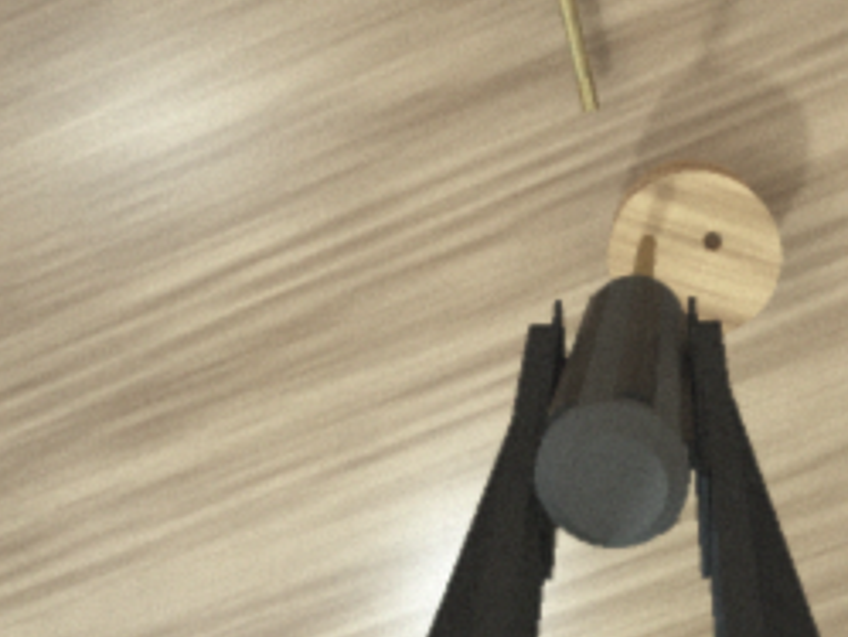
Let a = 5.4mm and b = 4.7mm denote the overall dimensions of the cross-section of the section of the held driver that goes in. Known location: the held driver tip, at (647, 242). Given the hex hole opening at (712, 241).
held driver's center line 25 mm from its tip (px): (644, 261)
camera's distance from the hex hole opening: 26.9 cm

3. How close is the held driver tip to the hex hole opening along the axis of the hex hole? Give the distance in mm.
Hard to tell from nearly end-on: probably 0 to 13 mm. A side view would help.
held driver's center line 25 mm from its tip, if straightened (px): (648, 263)
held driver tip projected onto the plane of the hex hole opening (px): (647, 241)

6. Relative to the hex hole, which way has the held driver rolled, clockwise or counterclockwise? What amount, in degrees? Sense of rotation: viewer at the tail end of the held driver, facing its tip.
Unclear from this view: probably between 8° clockwise and 36° counterclockwise. I'd look again from closer, or from another side.

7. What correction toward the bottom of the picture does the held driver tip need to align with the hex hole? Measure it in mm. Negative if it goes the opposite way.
-0.2
